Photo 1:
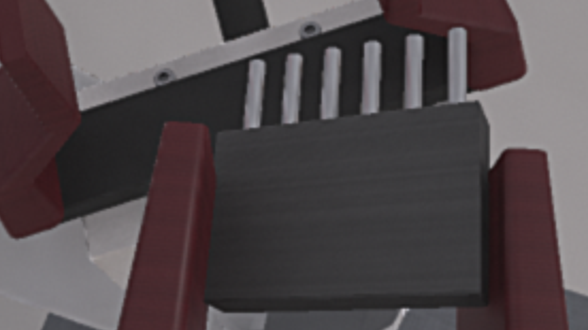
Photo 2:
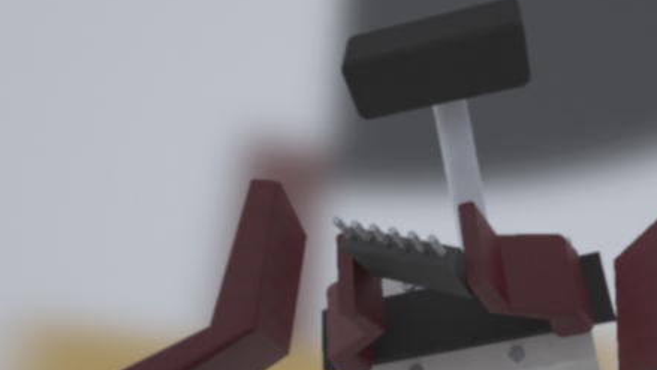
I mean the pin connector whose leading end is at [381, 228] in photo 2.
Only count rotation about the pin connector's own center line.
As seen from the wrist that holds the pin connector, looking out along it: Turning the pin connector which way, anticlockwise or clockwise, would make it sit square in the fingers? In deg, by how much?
clockwise, 25°
